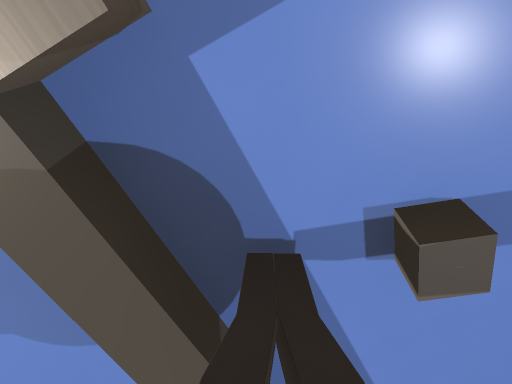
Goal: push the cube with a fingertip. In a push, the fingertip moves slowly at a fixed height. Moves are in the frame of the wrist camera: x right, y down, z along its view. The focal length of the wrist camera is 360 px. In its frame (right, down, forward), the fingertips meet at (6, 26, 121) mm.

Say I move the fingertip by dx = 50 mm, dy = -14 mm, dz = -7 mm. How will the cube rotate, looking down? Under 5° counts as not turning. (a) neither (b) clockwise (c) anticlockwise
b
